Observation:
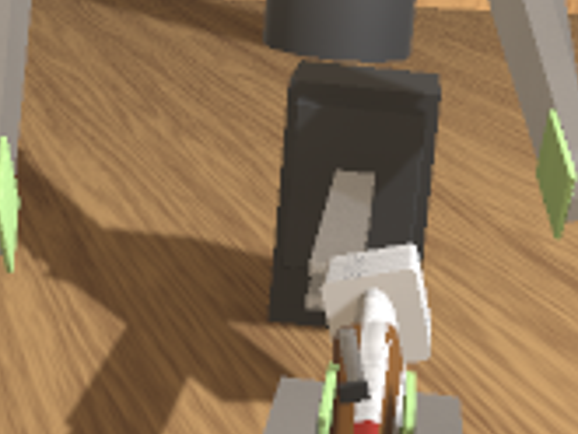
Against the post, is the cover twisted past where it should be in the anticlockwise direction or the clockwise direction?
anticlockwise
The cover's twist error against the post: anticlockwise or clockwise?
The twist error is anticlockwise.
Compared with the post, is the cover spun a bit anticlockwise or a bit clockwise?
anticlockwise
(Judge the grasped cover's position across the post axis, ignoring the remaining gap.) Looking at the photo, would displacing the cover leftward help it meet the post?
Yes
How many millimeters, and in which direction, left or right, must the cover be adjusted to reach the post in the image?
7.1 mm, left
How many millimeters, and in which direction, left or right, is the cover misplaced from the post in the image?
7.1 mm, right
